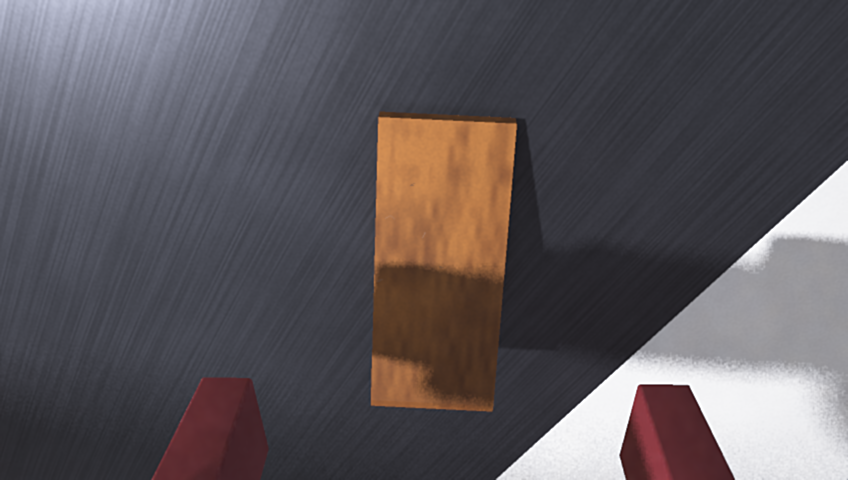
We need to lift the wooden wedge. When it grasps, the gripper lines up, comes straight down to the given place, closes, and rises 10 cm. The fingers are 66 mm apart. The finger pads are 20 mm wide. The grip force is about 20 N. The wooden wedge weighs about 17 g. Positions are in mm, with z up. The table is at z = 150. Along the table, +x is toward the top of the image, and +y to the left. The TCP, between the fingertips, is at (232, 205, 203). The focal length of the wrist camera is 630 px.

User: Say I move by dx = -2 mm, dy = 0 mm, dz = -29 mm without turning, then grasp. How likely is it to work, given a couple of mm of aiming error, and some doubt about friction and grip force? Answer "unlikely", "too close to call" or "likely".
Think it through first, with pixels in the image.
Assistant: Open fingertips: (295, 317) and (596, 321)
Their height above the table: 24 mm
Way in: clear.
Between the pads: nothing. They close 4 mm short of it.
Answer: unlikely

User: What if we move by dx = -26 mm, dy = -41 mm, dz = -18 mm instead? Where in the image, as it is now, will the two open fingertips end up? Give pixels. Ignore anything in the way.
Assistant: (477, 432) and (772, 437)
